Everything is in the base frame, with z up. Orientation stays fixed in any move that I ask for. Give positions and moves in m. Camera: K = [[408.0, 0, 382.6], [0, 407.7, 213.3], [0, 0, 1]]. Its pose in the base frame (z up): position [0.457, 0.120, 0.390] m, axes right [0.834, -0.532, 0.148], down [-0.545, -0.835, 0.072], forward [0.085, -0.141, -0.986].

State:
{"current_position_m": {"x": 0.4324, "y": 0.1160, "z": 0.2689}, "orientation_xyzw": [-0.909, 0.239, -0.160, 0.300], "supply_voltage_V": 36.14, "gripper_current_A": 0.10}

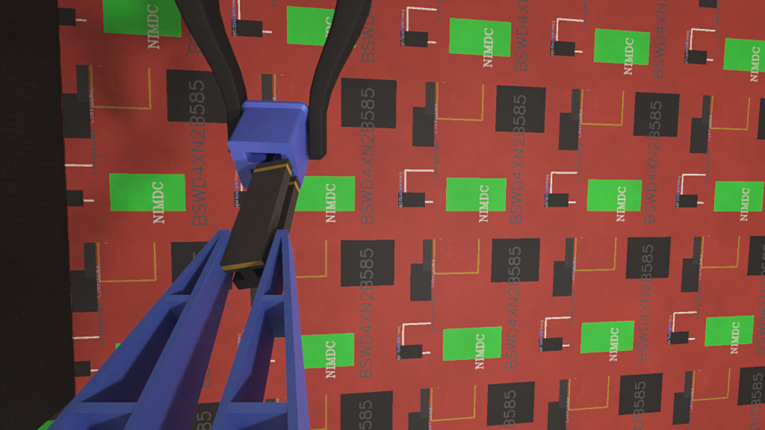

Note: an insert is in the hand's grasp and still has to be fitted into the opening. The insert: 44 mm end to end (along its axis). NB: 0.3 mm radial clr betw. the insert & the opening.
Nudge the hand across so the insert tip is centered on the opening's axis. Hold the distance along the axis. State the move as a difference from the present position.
{"x": -0.0044, "y": 0.0031, "z": -0.0010}
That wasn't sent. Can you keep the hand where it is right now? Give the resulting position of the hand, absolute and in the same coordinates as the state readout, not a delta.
{"x": 0.4324, "y": 0.1160, "z": 0.2689}
